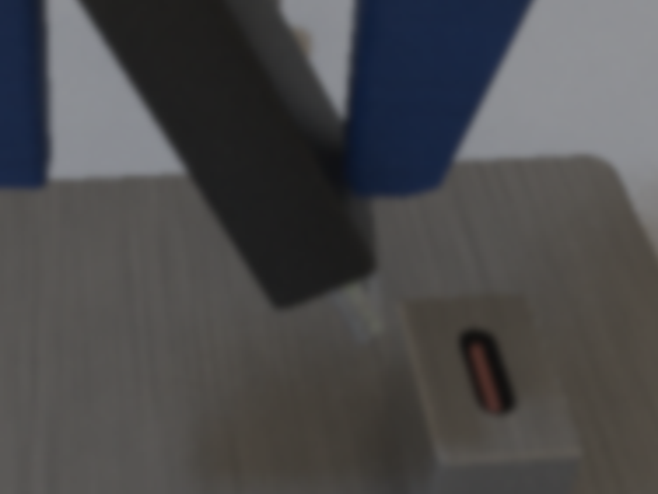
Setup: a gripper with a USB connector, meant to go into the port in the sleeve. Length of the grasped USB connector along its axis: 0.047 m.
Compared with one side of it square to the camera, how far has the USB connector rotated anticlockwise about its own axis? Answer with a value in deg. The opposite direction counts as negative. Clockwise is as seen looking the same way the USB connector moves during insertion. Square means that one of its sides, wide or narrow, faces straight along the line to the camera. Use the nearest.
-16

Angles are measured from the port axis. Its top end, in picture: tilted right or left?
left

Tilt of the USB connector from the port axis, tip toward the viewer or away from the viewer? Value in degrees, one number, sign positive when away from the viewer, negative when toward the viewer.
-2

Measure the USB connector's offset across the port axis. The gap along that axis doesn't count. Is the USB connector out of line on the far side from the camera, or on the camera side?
On the camera side, 3.4 mm.

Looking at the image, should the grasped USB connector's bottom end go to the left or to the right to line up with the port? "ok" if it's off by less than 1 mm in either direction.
Right

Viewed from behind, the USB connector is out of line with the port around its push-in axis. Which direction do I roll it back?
Counterclockwise

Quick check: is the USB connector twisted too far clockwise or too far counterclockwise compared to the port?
clockwise

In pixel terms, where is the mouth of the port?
(486, 370)

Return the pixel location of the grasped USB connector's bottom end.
(367, 309)

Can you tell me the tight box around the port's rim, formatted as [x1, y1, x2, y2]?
[457, 328, 516, 415]

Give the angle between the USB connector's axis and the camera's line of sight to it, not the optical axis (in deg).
56

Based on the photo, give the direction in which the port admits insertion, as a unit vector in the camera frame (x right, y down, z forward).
[-0.02, 0.76, 0.65]

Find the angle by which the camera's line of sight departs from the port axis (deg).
43

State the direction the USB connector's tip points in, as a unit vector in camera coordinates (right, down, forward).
[0.48, 0.76, 0.44]

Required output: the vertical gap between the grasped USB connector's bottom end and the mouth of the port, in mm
7.7

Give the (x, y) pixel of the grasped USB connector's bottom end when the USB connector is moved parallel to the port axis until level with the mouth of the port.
(358, 378)

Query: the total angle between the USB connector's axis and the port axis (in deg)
31
